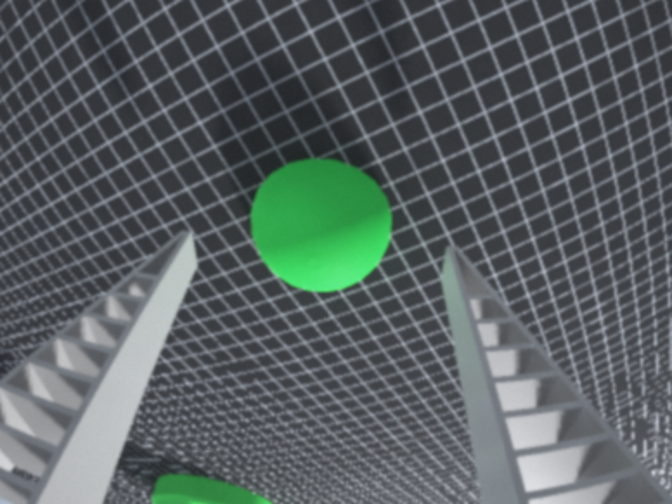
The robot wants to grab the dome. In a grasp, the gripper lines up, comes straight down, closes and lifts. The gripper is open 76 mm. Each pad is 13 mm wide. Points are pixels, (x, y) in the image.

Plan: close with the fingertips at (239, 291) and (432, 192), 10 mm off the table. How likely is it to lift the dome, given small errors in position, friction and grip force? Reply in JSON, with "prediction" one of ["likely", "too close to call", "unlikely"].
{"prediction": "too close to call"}
